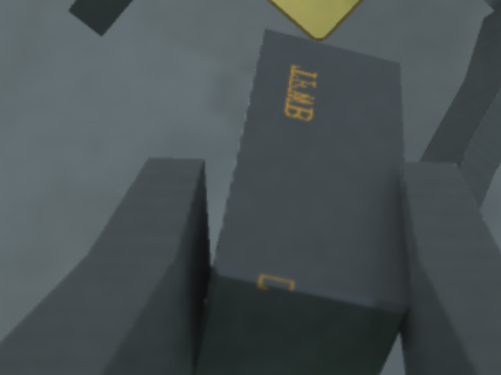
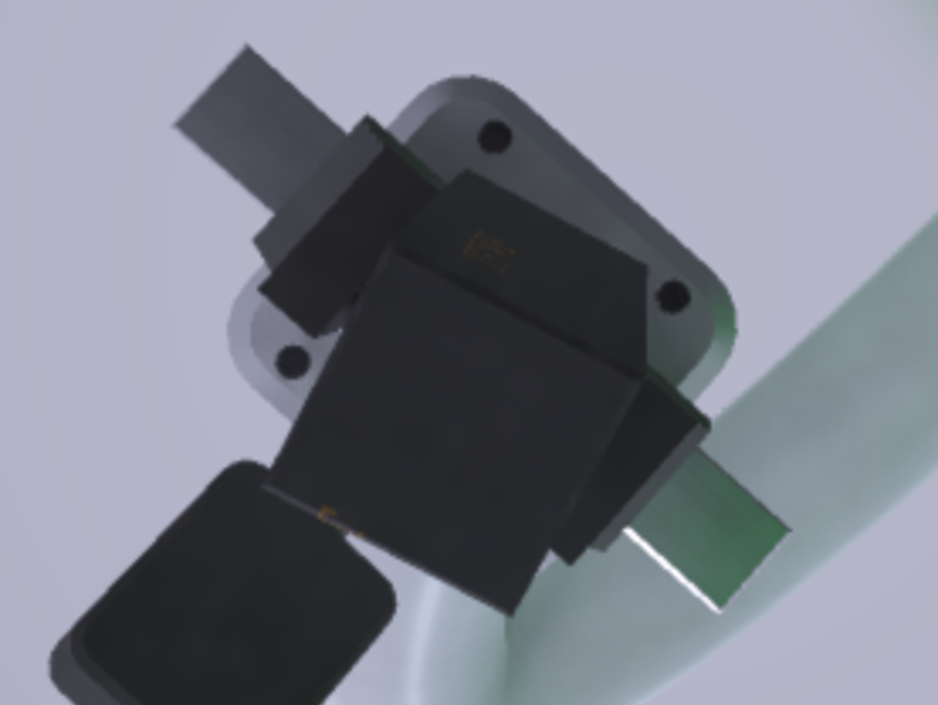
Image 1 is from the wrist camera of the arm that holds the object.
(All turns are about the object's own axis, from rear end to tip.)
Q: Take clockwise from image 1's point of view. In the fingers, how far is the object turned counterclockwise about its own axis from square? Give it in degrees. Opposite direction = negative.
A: -13
